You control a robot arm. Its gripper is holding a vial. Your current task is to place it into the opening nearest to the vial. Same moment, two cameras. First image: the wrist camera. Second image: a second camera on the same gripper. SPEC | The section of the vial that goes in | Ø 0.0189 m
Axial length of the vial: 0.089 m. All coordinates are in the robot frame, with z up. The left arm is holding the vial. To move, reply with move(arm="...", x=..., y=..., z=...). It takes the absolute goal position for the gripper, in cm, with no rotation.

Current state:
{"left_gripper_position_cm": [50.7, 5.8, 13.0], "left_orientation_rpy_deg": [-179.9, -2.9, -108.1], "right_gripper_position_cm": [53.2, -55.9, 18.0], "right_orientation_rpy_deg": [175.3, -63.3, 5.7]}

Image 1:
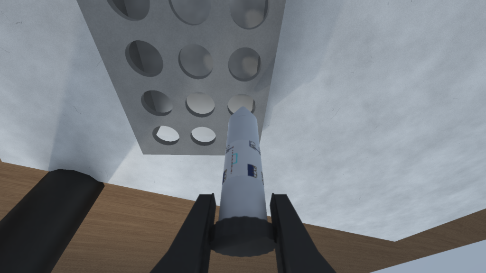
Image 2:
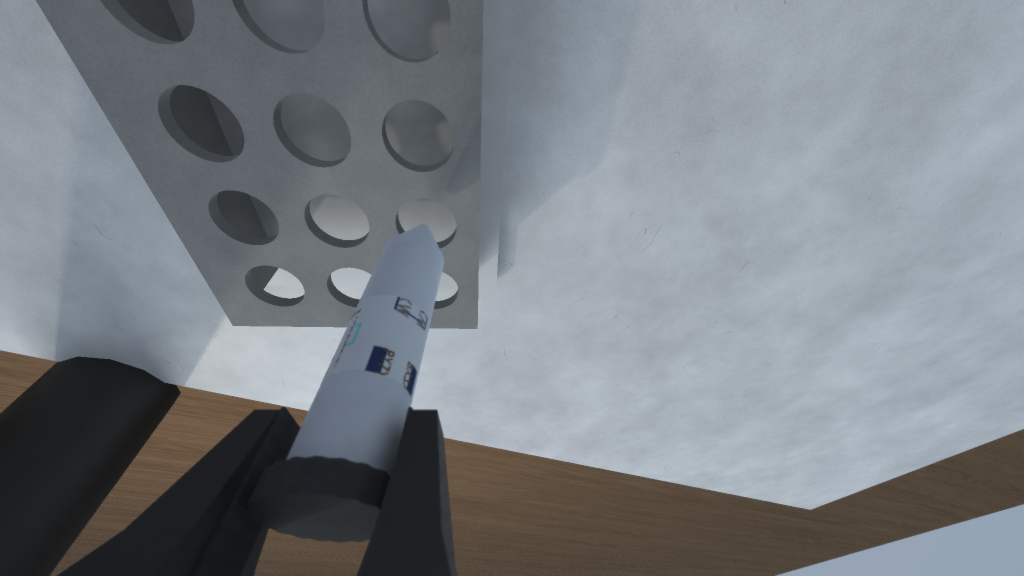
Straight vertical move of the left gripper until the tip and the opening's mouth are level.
move(arm="left", x=50.7, y=5.8, z=12.1)
